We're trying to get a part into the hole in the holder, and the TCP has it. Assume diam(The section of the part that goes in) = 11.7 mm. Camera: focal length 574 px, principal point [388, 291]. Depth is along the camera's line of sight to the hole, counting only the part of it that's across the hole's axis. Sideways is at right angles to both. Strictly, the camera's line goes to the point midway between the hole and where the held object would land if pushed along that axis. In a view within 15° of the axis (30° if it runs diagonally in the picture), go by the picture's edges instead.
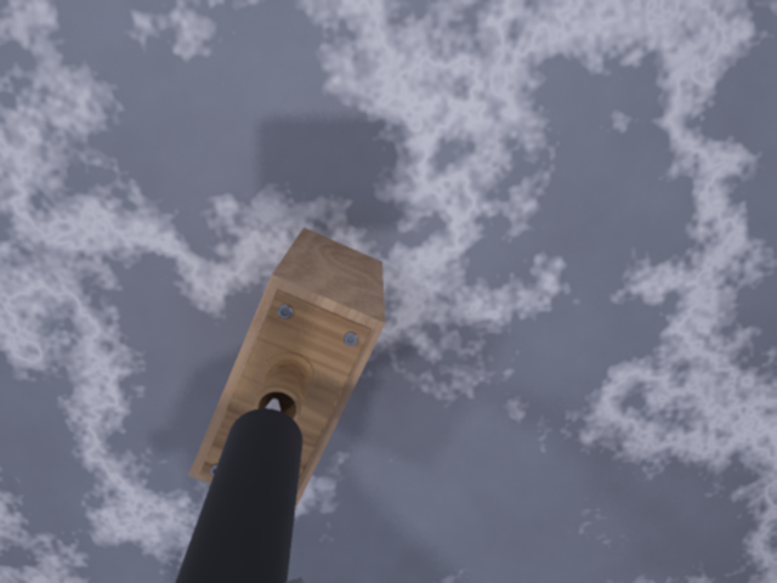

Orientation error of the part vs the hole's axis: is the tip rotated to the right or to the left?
Left

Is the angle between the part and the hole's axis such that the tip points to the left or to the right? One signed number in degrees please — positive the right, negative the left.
-3

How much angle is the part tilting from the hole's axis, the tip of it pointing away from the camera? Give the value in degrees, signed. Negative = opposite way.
2

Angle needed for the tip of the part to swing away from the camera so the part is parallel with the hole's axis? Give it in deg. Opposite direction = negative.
-2

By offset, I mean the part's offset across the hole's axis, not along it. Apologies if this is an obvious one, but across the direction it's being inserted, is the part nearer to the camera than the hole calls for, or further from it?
nearer

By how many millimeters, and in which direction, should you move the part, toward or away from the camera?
4 mm away from the camera

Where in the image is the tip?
[274, 402]

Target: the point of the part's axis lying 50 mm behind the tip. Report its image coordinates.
[250, 504]

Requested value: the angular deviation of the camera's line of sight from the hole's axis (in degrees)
30°

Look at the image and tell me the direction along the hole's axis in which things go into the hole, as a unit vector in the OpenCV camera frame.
[-0.02, -0.29, 0.96]

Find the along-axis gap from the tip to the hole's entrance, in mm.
4 mm

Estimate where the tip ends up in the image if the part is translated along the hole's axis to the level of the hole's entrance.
[276, 396]
